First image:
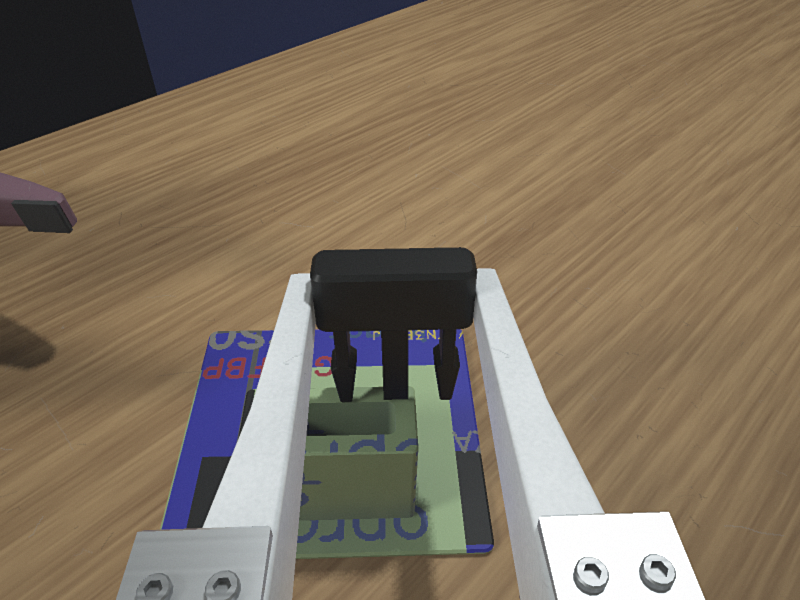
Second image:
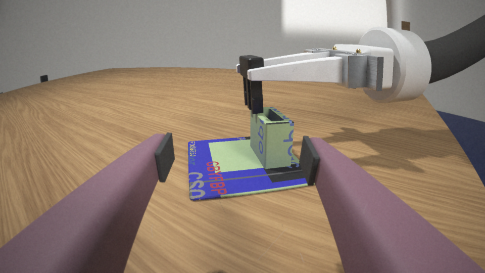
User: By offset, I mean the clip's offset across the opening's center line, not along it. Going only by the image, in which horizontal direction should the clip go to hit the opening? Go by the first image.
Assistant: Leftward
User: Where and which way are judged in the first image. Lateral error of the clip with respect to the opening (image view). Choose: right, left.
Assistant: Right
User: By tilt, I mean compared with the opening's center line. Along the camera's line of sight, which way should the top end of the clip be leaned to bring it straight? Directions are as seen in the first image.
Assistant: Toward the camera
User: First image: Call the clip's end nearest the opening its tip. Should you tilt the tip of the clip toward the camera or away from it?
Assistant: away
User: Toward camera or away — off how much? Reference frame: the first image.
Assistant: 7.2 mm away from the camera.
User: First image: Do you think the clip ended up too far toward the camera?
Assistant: No
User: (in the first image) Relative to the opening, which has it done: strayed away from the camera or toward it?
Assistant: away
